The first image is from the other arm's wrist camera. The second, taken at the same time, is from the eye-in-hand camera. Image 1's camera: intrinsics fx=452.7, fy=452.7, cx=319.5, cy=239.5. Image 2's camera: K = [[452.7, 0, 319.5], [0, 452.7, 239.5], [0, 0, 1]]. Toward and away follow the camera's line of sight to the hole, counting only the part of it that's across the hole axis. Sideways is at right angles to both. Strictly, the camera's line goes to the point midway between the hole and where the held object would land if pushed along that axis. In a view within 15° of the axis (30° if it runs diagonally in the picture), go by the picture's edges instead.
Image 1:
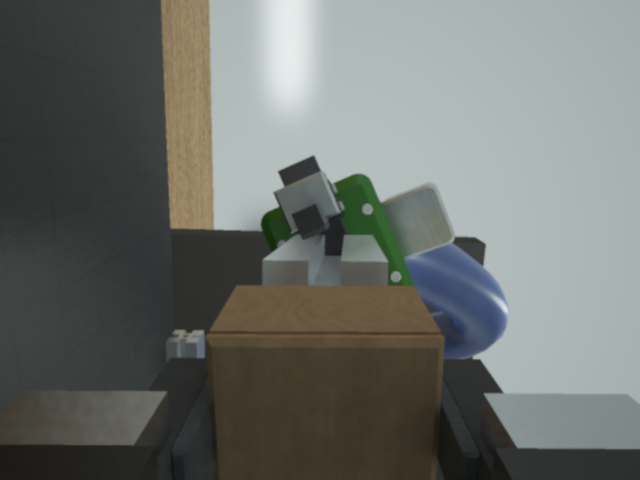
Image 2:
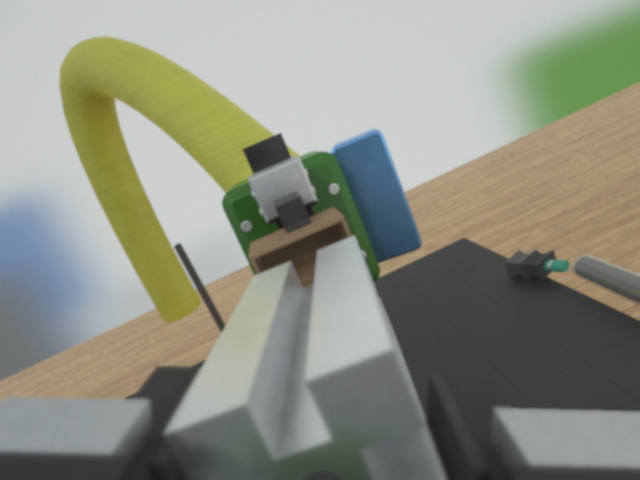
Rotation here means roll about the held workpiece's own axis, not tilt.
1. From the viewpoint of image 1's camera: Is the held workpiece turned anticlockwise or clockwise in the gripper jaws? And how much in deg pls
24 deg clockwise

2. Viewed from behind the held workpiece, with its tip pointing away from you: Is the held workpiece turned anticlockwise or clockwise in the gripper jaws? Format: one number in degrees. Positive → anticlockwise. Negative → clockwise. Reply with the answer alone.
24
